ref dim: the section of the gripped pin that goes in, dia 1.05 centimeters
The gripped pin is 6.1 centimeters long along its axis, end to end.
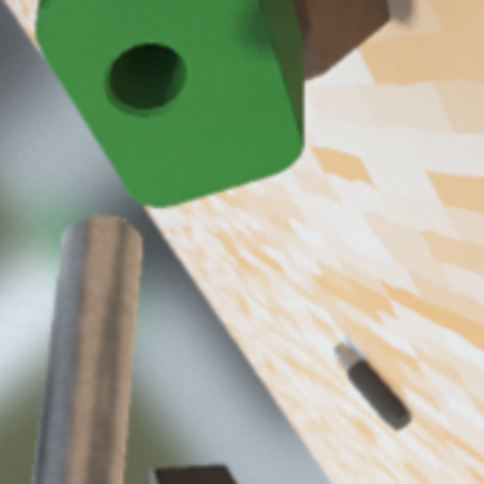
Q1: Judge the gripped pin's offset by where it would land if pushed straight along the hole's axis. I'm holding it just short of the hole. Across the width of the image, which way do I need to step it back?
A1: To the right.

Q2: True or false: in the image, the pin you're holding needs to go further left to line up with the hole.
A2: False

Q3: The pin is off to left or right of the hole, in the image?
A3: Left
